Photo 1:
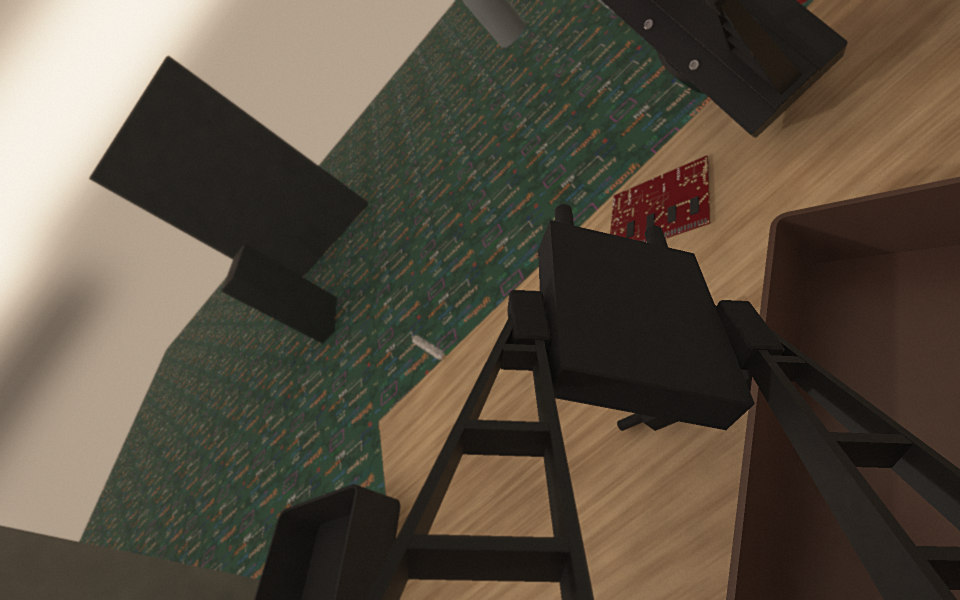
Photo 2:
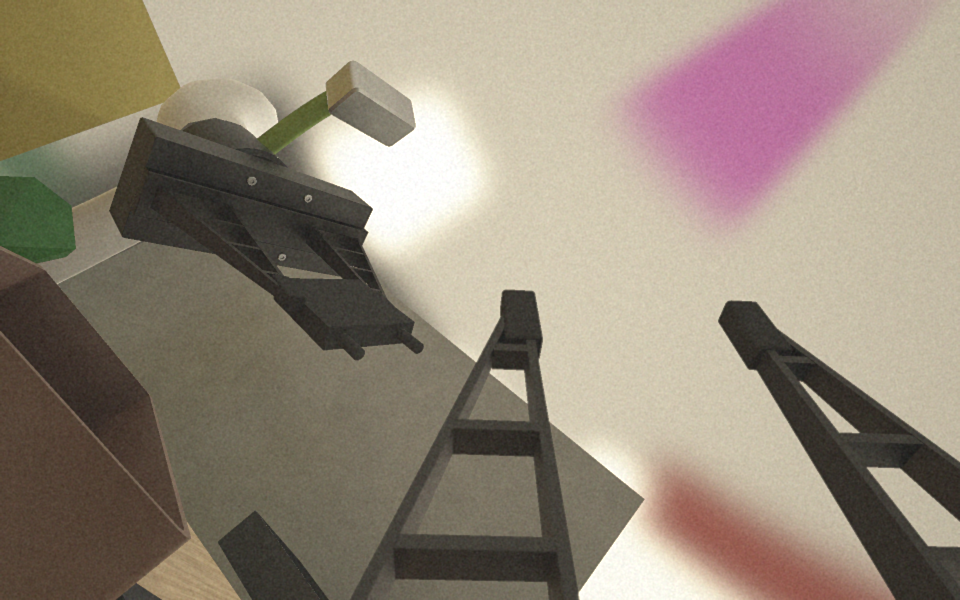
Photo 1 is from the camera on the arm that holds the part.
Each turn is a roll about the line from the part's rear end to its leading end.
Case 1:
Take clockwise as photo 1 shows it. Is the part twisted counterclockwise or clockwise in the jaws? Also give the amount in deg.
9° clockwise
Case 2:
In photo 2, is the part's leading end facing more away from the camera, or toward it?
Toward
